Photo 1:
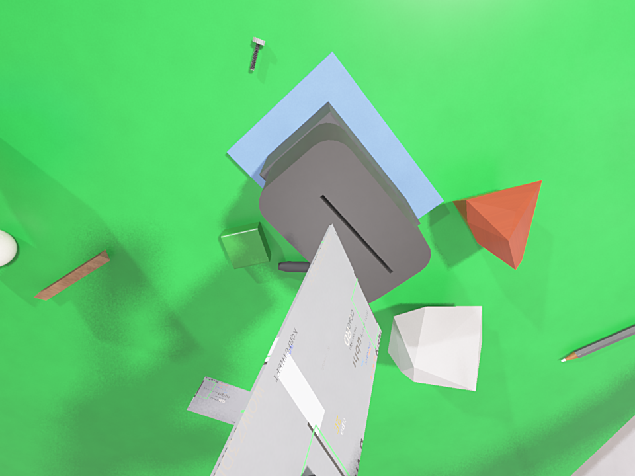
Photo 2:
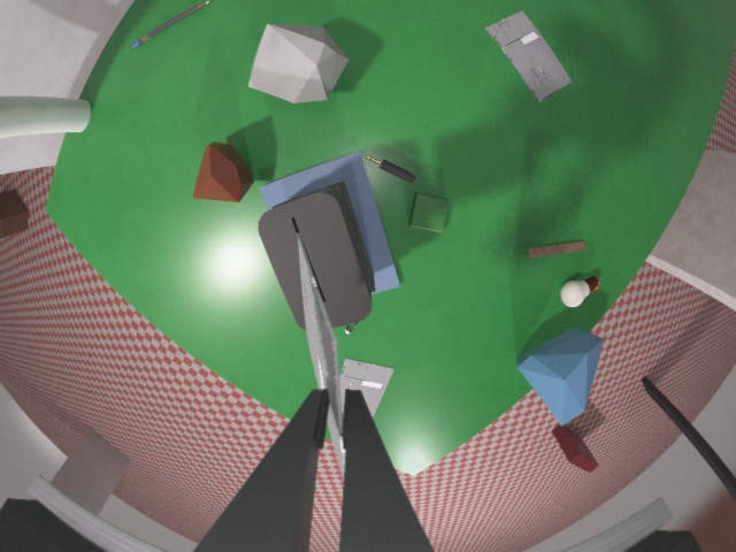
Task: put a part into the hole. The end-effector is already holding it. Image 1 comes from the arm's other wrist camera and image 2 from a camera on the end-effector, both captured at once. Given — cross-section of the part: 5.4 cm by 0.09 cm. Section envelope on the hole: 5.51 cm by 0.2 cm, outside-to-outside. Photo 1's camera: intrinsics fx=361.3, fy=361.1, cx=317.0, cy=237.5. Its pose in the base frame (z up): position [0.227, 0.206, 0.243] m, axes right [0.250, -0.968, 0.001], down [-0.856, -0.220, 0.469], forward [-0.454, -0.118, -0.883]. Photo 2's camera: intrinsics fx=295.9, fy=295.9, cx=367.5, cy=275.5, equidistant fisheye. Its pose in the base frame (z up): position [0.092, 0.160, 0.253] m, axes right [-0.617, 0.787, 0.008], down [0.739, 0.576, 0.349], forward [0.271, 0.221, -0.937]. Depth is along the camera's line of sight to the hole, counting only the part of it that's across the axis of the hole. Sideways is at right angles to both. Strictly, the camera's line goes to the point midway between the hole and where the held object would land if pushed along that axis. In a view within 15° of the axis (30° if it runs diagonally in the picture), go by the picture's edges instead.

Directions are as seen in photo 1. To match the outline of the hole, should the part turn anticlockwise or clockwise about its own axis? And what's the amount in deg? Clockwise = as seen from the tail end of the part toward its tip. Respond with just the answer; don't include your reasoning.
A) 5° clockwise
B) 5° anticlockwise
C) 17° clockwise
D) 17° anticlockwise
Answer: D

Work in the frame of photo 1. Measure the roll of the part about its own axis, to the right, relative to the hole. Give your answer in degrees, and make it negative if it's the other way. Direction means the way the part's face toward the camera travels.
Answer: 17

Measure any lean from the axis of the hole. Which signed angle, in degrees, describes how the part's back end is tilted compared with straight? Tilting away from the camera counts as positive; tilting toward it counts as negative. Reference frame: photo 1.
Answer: +2°

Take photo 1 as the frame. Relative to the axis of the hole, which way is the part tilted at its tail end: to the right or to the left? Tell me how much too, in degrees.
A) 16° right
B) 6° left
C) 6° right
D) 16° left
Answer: D

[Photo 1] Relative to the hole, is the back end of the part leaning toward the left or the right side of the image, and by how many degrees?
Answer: Toward the left side, 16 degrees
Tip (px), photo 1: [357, 281]
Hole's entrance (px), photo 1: [358, 236]
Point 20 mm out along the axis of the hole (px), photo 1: [363, 257]
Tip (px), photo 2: [302, 288]
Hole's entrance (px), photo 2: [308, 261]
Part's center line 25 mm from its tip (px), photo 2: [308, 313]
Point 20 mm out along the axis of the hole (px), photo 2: [302, 273]
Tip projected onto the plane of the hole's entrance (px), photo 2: [315, 263]
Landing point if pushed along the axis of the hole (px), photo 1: [350, 236]

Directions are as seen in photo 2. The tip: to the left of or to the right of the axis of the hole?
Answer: Right

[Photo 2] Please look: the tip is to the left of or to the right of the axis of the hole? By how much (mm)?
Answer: Right, 4.0 mm
